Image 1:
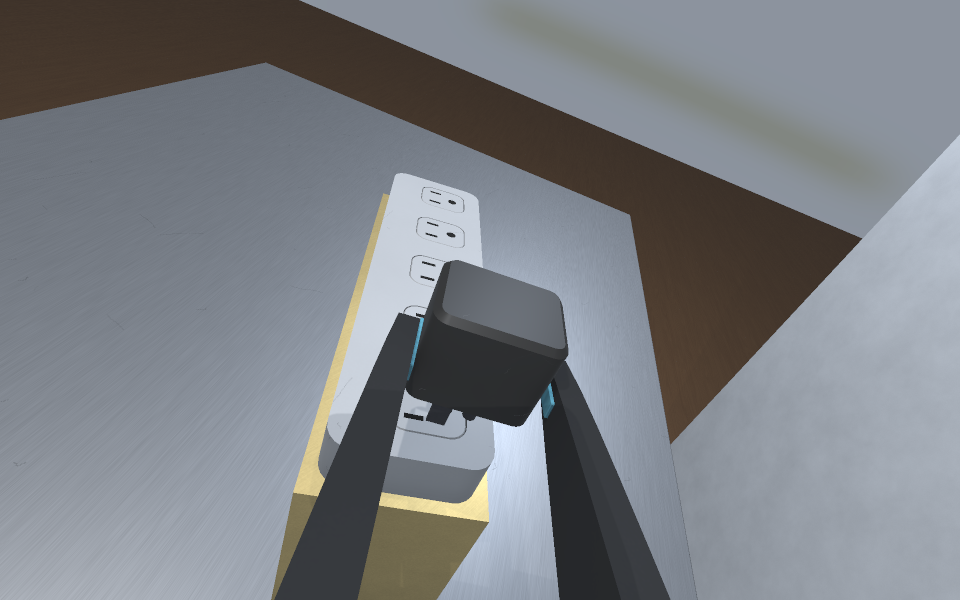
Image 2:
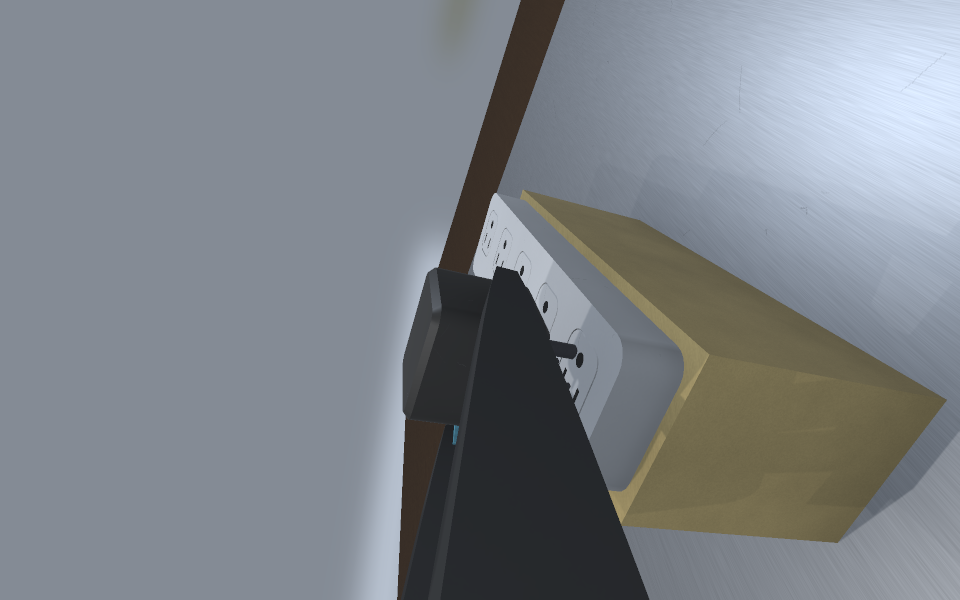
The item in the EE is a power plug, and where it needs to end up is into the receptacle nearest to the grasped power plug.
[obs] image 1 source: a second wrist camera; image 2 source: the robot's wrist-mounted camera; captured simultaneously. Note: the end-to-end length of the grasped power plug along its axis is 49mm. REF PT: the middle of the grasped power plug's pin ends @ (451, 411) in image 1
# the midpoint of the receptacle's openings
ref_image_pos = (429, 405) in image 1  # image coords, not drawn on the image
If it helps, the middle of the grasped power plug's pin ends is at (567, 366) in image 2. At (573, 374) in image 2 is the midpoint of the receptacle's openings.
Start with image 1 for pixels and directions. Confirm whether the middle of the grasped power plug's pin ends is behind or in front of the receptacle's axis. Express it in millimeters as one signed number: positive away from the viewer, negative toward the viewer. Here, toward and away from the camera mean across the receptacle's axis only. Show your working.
Image 1: tip at (451, 411), receptacle at (429, 405)
Image 2: tip at (567, 366), receptacle at (573, 374)
Let g be the gap along the axis, d the offset away from image 1's camera, and s the offset to the right in image 1
s ≈ 8.0 mm
In image 1 it looks 1.1 mm out along the axis: 0.67 g + 0.74 d - 0.03 s = 1.1
In image 2 it looks -2.1 mm across the axis (down is positive): -0.72 d - 0.7 s = -2.1
Solving: g = 7.4 mm, d = -4.9 mm
Answer: -4.9
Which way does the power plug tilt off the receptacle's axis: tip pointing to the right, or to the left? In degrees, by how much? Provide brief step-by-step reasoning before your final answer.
Tip at (451, 411)
30 mm back along its center line: (482, 349)
If it were straight, that would be at (481, 348)
The difference has a component of 1.3 px to the right
At about 3.31 px/mm, that's 1.3 / 3.31 = 0.4 mm
Its back end leans asin(0.4 / 30) = 1° that way, so its tip points to the left
Answer: 1° left
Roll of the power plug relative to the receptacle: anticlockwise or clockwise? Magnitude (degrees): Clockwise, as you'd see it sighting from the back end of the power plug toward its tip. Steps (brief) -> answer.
Across its tip, its midline runs from (428, 404) to (474, 417)
Matched to the receptacle, that would run from (428, 406) to (474, 416)
So it's rolled about 5° clockwise
Answer: 5° clockwise
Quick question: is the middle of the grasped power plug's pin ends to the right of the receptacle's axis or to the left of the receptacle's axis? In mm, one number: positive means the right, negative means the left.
8.0
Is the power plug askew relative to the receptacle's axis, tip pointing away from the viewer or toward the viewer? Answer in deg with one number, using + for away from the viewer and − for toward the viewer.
0
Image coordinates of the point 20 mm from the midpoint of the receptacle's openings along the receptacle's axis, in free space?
(445, 366)
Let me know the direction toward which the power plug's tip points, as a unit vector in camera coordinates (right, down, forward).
[-0.34, 0.75, 0.57]
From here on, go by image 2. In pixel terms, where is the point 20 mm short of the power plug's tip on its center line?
(509, 356)
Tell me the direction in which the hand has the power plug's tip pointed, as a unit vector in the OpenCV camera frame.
[0.95, 0.19, 0.26]
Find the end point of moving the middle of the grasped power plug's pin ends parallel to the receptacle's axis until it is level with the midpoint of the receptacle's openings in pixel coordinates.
(587, 370)
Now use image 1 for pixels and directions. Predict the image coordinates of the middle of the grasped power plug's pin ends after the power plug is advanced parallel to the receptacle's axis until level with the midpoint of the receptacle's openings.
(445, 424)
